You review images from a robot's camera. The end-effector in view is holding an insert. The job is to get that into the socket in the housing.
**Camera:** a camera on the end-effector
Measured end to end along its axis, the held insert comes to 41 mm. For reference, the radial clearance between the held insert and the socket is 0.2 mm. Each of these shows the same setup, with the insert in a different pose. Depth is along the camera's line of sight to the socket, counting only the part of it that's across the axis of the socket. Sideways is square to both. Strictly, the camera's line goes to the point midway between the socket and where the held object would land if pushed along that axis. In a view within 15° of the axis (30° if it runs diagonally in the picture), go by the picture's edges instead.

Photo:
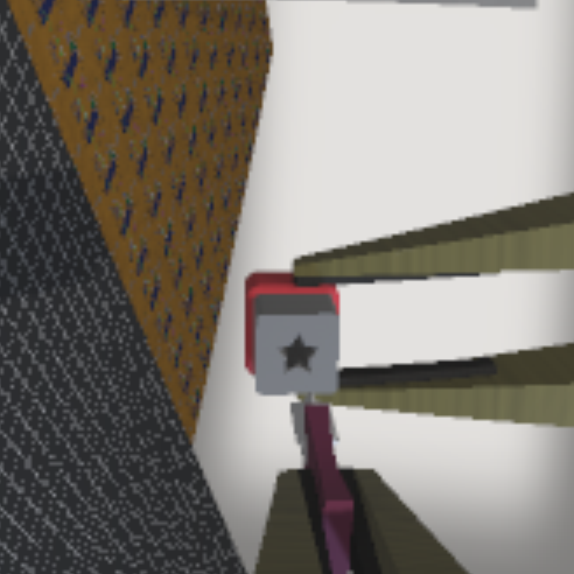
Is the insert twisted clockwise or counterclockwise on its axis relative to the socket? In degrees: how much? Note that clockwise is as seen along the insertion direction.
0°
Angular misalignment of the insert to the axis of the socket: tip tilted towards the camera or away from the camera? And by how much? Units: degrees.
0°
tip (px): [309, 407]
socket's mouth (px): [297, 354]
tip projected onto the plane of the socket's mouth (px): [297, 354]
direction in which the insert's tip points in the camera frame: [0.04, -0.21, 0.98]
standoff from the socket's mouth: 24.3 mm

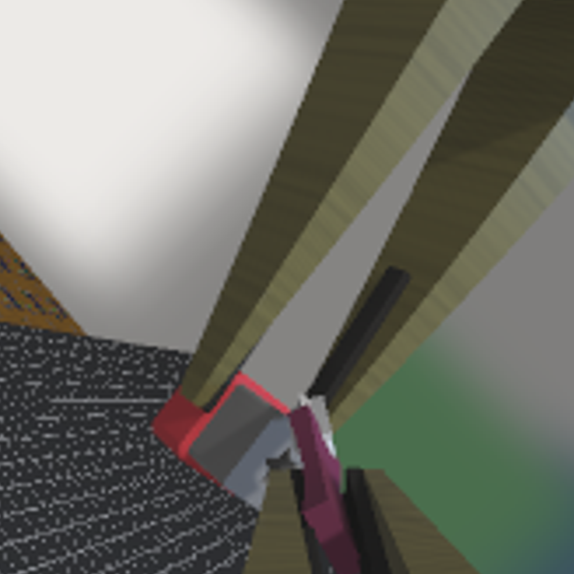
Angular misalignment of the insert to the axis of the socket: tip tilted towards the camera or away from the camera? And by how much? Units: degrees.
away, 23°
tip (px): [307, 407]
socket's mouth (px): [279, 469]
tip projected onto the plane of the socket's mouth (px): [300, 402]
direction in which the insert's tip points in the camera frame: [0.04, -0.21, 0.98]
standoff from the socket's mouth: 2.2 mm

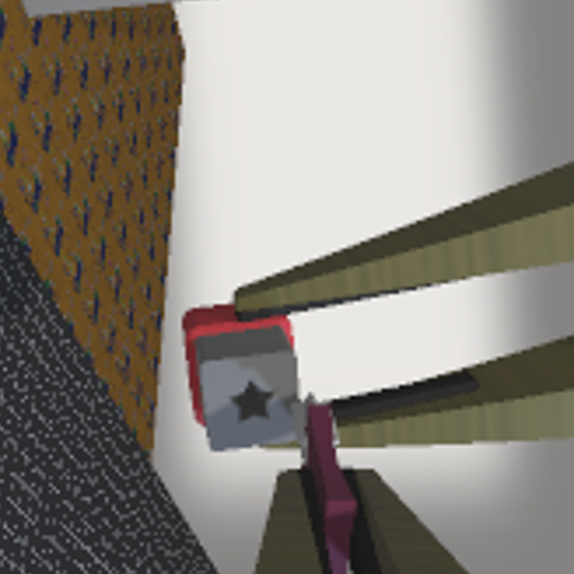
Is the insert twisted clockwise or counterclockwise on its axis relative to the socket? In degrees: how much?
clockwise, 9°
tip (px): [309, 407]
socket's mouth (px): [252, 402]
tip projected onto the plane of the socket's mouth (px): [308, 407]
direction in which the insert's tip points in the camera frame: [0.04, -0.21, 0.98]
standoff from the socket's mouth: 0.4 mm

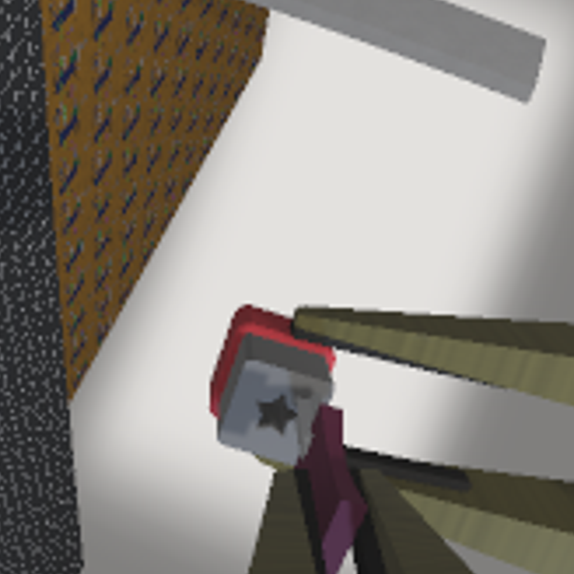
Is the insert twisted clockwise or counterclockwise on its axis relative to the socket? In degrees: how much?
0°
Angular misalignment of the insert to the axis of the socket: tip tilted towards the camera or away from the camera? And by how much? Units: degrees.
0°
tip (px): [311, 407]
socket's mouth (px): [276, 414]
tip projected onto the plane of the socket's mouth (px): [311, 404]
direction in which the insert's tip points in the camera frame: [0.05, -0.21, 0.98]
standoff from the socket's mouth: 1.1 mm

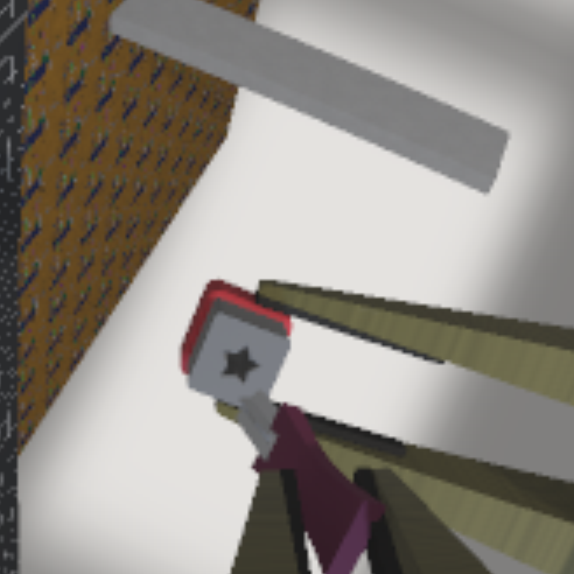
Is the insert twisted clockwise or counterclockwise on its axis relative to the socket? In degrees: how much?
clockwise, 1°
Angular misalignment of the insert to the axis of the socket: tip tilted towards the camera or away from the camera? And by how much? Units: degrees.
towards, 9°
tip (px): [251, 405]
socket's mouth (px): [239, 364]
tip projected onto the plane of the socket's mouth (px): [242, 357]
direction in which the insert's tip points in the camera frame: [-0.23, -0.23, 0.94]
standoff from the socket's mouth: 27.6 mm

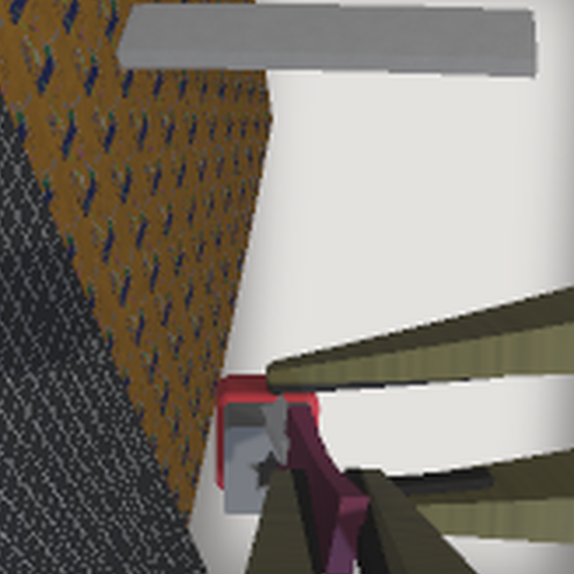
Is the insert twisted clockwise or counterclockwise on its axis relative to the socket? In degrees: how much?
clockwise, 7°
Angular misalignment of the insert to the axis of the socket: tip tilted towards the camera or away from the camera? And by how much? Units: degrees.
towards, 4°
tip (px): [277, 411]
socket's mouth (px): [270, 472]
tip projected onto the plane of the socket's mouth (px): [277, 408]
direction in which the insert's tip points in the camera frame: [-0.11, -0.19, 0.98]
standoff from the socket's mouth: 1.6 mm

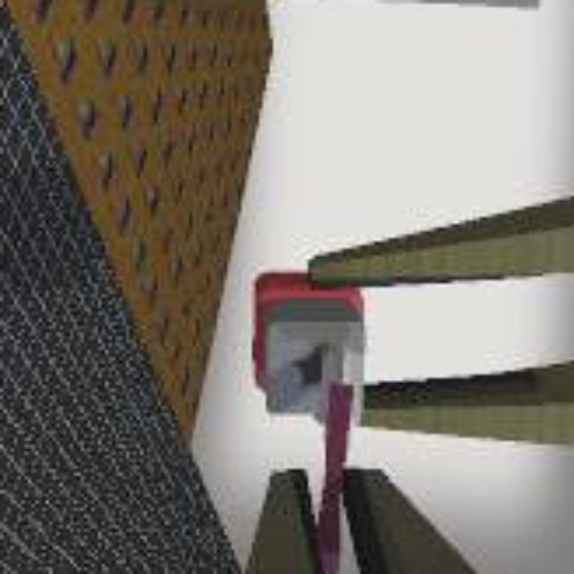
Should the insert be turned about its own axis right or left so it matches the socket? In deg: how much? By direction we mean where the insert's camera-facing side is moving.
0°
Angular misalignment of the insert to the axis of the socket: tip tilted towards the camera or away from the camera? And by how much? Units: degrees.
towards, 18°
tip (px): [344, 358]
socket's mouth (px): [316, 369]
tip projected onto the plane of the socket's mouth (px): [342, 353]
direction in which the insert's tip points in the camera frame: [0.18, -0.55, 0.81]
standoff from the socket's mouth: 2.0 mm

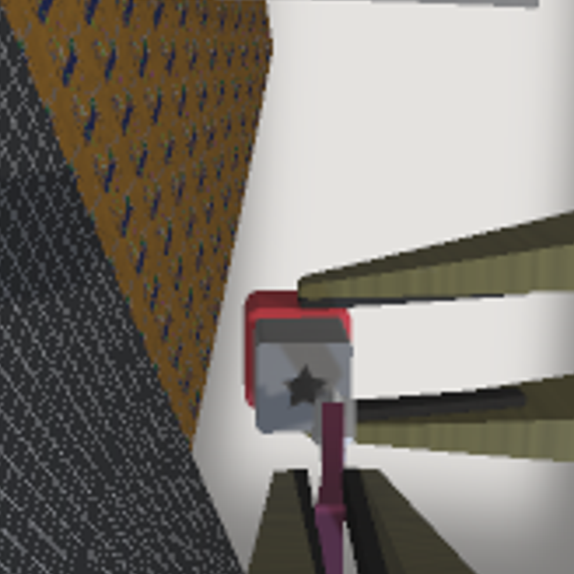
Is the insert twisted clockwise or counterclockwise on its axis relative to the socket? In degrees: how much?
counterclockwise, 3°
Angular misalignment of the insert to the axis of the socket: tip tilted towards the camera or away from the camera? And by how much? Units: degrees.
0°
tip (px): [334, 402]
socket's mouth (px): [304, 388]
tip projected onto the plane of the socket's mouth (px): [333, 397]
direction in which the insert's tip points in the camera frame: [0.16, -0.24, 0.96]
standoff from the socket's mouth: 2.1 mm
